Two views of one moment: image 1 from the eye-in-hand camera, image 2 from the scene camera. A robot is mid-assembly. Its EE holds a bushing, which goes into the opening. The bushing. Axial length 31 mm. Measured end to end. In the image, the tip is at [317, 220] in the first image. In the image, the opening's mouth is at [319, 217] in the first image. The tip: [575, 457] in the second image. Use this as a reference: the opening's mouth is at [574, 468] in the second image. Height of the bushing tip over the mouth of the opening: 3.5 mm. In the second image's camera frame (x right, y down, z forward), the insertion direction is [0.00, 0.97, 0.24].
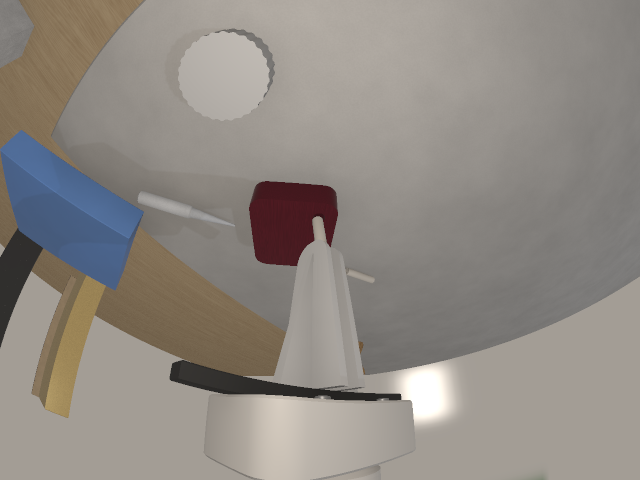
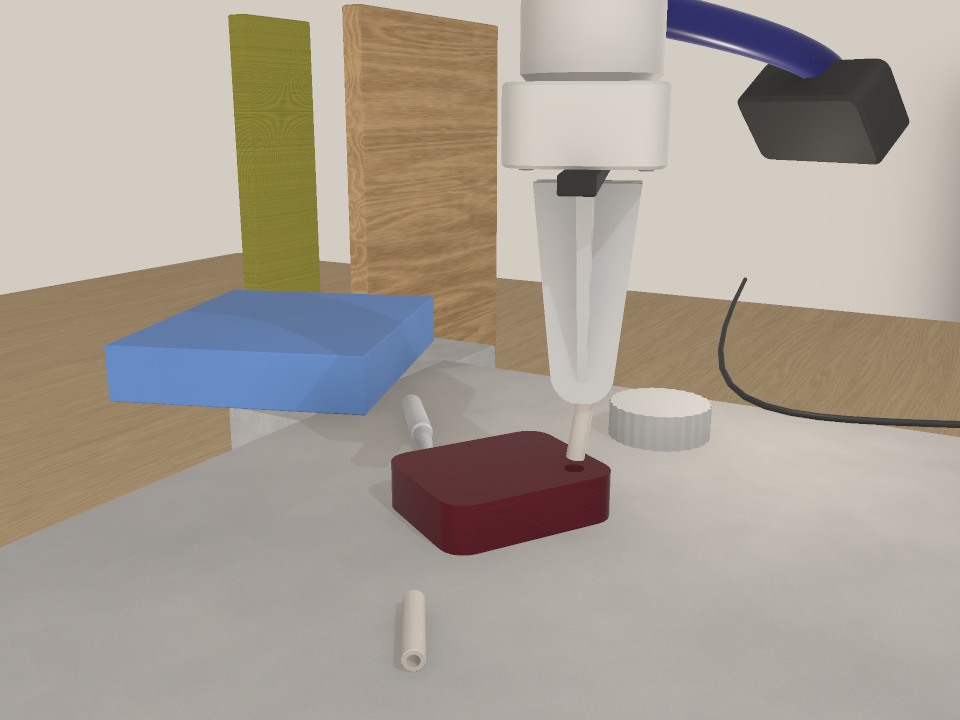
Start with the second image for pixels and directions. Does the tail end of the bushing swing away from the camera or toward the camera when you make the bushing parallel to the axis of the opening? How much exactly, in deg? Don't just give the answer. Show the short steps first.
If it were straight, the bushing would be seen about 69° from end-on
It's seen about 69° from end-on
Its tail end leans 69 - 69 = 0°
Answer: 0 degrees

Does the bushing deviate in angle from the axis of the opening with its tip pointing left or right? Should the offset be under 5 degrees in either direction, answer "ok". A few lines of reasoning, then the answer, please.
Tip at [575, 457]
10 mm back along its center line: [579, 430]
If it were straight, that would be at [575, 430]
The difference has a component of 4.1 px right
At about 2.91 px/mm, that's 4.1 / 2.91 = 1.4 mm
Its tail end leans asin(1.4 / 10) = 8° that way, so its tip points left
Answer: left
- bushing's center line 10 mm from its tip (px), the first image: [319, 231]
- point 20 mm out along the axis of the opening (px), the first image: [319, 243]
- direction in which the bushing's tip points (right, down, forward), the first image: [-0.10, -0.69, 0.72]
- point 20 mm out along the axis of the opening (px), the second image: [575, 413]
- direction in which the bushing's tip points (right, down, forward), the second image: [-0.14, 0.95, 0.27]
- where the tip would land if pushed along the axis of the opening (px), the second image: [574, 466]
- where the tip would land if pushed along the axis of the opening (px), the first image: [317, 216]

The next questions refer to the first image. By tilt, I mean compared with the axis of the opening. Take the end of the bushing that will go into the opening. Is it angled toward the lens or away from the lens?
Away from the lens
